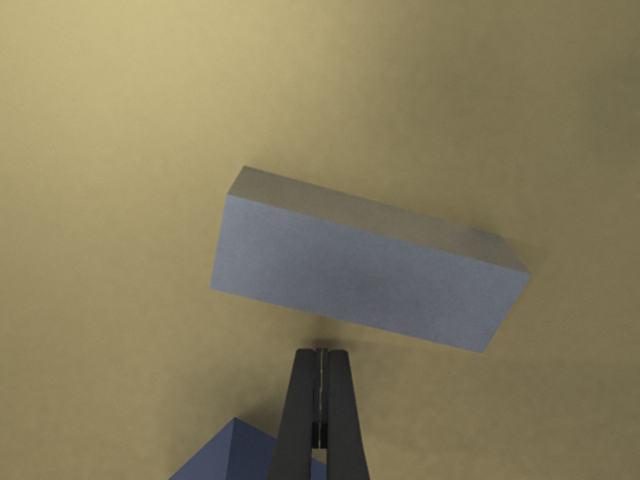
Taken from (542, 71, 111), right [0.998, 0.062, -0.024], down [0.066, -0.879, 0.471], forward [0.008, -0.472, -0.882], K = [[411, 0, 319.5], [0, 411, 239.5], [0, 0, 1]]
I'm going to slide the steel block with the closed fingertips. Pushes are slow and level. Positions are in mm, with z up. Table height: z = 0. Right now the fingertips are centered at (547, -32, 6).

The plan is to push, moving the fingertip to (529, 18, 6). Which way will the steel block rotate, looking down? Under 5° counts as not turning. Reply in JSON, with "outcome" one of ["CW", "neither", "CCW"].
{"outcome": "CW"}

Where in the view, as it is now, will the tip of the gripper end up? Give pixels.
(271, 226)

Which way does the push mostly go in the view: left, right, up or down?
up

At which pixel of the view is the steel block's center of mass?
(364, 260)
